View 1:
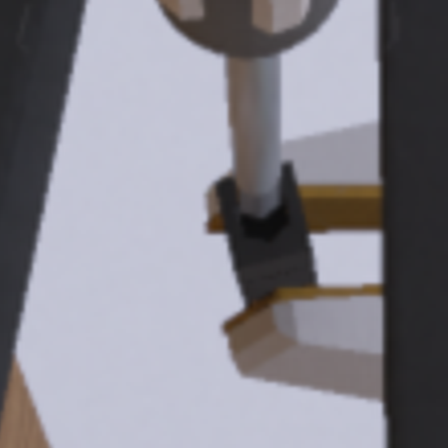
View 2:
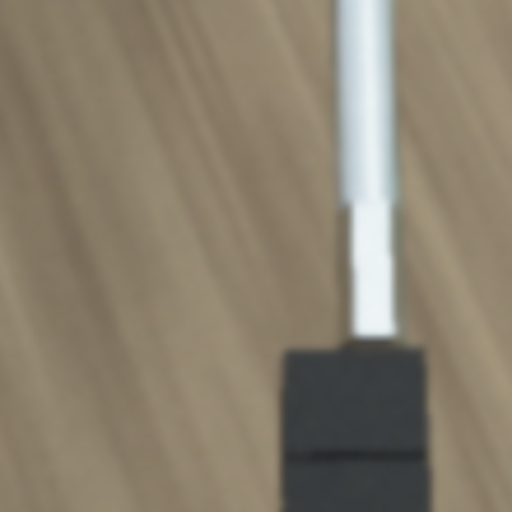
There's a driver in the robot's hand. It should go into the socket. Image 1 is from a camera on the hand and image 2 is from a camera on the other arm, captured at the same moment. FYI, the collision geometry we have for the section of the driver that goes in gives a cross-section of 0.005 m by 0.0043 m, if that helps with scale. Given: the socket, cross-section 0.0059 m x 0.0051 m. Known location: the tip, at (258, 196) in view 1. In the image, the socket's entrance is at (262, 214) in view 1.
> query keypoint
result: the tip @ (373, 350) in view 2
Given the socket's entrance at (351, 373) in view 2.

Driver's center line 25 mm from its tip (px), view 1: (255, 126)
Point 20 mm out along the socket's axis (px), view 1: (250, 163)
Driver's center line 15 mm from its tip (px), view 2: (367, 146)
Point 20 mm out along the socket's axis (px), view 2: (345, 109)
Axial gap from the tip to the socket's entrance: 1.6 mm
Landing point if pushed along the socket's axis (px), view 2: (374, 373)
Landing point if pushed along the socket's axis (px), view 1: (258, 200)
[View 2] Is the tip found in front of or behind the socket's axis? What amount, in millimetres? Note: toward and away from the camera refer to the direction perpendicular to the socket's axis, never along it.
0.2 mm behind
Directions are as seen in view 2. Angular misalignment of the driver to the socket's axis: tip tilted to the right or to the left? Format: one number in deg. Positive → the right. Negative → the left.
0
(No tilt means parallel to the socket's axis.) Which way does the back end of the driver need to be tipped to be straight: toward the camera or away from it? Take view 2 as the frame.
The back end needs to be tipped away from the camera.
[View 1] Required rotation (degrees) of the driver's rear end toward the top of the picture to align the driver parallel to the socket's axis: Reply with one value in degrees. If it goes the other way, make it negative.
-1
